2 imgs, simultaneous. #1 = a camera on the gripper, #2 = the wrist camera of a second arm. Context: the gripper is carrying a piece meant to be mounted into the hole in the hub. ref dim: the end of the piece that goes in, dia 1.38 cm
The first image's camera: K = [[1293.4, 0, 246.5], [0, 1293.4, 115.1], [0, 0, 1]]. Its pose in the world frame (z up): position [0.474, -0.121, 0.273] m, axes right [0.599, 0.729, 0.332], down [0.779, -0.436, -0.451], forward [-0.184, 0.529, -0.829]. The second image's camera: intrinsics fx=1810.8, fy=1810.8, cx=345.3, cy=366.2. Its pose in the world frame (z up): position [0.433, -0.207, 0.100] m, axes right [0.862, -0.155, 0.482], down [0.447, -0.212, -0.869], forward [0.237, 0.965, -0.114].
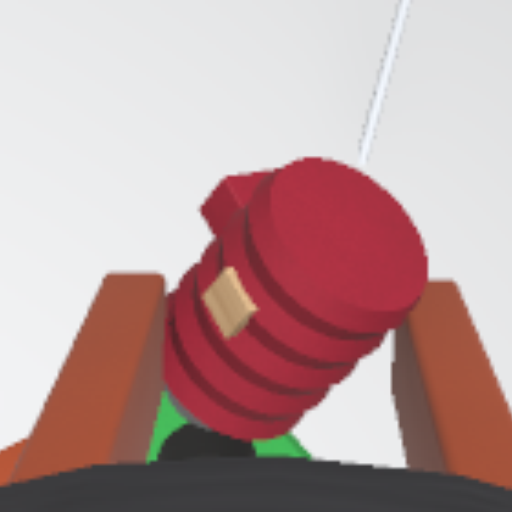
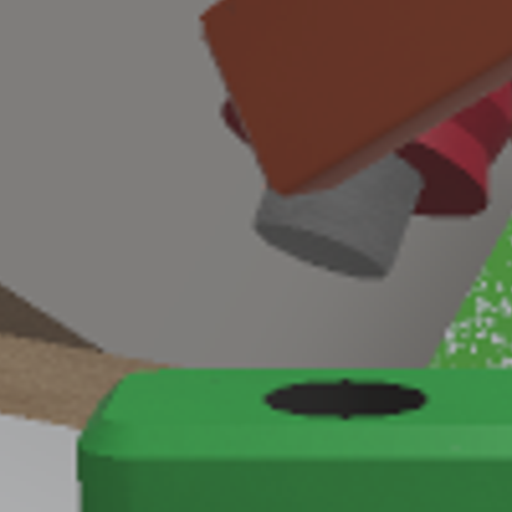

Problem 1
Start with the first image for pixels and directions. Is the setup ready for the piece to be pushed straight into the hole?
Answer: Not yet. Swing the piece's tail end 29 degrees left and 6 degrees to the far side, pivoting on its tip. Move the piece 2.6 mm to the near side. Then slide it straight in.
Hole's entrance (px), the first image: (207, 460)
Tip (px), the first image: (202, 390)
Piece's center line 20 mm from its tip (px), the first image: (268, 319)
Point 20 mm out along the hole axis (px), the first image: (204, 378)
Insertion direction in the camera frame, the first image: [0.00, 0.77, 0.63]
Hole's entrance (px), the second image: (345, 398)
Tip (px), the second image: (320, 251)
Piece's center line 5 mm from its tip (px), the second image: (337, 203)
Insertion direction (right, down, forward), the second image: [0.00, 0.98, 0.21]
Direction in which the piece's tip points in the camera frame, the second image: [-0.33, 0.93, -0.17]
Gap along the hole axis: 13.9 mm
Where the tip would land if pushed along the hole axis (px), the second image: (320, 395)
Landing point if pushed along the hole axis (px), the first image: (204, 446)
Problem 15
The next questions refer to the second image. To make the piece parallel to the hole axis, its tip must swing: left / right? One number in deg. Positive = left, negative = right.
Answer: -20
